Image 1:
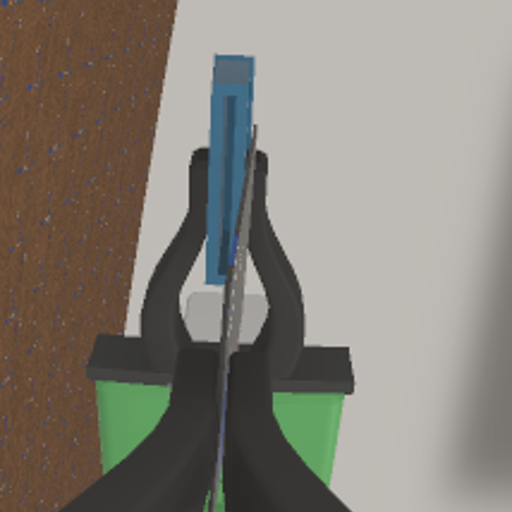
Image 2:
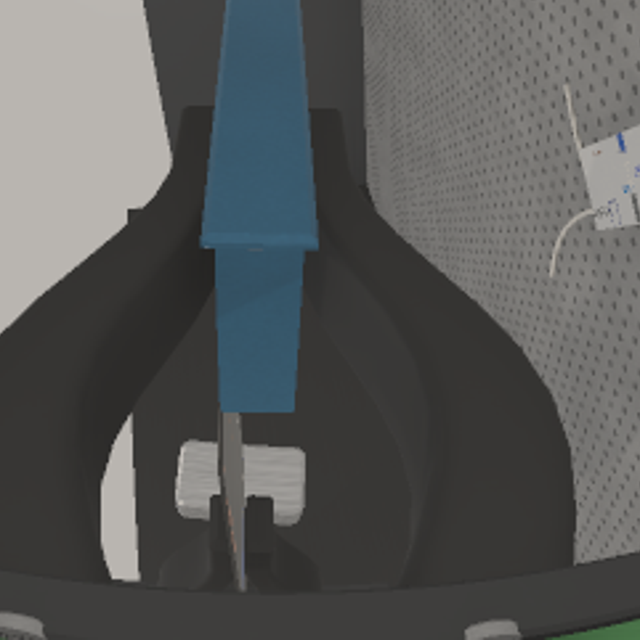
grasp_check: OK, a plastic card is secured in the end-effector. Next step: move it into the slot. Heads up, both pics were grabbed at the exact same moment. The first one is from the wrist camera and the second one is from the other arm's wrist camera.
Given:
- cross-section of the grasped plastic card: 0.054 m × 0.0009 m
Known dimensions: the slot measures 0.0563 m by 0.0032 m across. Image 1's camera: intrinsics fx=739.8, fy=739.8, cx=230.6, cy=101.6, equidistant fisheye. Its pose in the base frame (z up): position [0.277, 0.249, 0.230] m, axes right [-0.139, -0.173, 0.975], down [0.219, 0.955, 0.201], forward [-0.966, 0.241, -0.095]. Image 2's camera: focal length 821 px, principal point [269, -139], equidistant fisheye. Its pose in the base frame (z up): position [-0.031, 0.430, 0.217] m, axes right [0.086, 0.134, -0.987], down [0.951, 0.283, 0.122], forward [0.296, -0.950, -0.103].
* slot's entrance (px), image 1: [225, 189]
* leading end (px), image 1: [248, 223]
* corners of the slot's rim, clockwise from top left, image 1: [224, 96], [235, 96], [227, 275], [217, 274]
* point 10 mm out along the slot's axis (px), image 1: [224, 202]
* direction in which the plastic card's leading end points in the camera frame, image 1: [0.08, -0.23, 0.97]
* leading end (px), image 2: [222, 353]
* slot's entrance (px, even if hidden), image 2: [259, 267]
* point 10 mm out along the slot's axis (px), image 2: [258, 304]
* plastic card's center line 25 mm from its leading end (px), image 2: [229, 422]
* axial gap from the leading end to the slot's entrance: 25.2 mm
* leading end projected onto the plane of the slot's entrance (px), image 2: [219, 264]
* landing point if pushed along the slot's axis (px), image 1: [249, 189]
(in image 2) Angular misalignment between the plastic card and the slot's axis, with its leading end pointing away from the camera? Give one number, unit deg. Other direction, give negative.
-0.1
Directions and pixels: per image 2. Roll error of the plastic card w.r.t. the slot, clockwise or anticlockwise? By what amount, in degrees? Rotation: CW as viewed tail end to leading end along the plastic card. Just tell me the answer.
clockwise, 1.5 degrees
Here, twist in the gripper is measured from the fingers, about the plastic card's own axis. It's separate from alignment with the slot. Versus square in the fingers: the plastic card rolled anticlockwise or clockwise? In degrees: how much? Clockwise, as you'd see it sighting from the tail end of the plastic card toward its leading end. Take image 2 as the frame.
clockwise, 0.8 degrees
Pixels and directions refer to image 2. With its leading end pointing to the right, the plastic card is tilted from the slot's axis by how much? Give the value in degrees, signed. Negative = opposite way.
-2.4
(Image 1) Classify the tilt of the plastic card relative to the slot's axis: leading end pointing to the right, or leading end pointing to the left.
right
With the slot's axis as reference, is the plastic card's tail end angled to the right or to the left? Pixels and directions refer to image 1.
left
